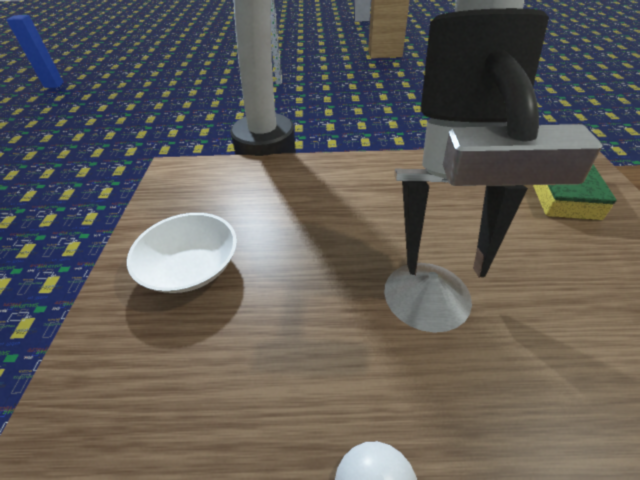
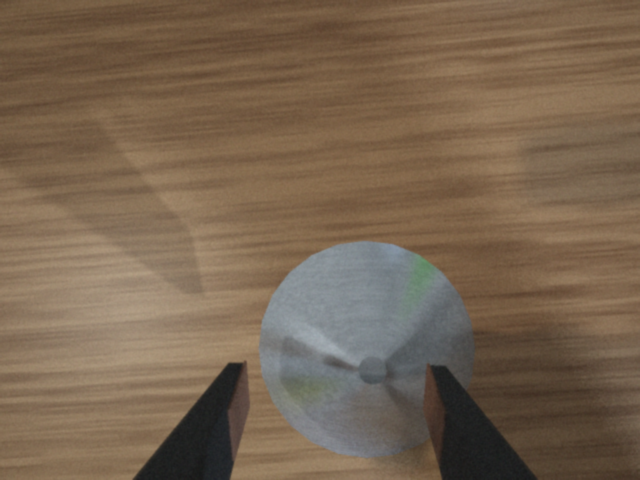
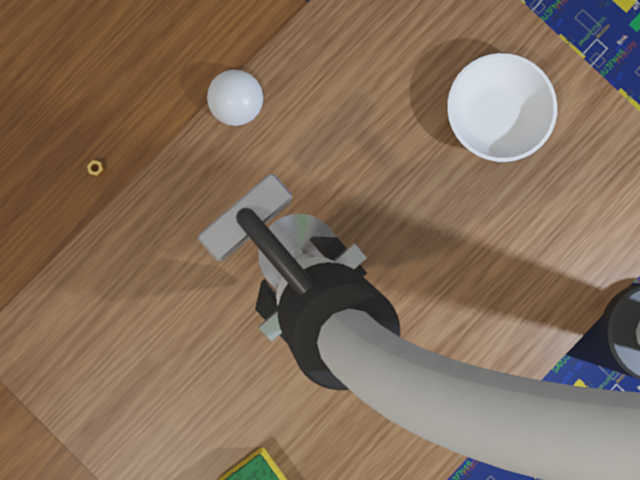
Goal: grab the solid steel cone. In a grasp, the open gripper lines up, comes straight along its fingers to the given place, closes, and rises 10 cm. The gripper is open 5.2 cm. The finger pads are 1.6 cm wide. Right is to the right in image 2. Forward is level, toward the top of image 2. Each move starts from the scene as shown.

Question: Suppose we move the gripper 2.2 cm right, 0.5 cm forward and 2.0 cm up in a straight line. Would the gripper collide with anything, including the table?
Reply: No.

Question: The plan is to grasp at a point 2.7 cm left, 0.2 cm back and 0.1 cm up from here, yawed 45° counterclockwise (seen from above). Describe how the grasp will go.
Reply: The fingers miss it, and close on air.

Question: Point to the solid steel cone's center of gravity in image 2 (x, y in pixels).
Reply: (367, 354)

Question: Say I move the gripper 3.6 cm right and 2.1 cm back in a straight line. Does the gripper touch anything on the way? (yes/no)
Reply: no
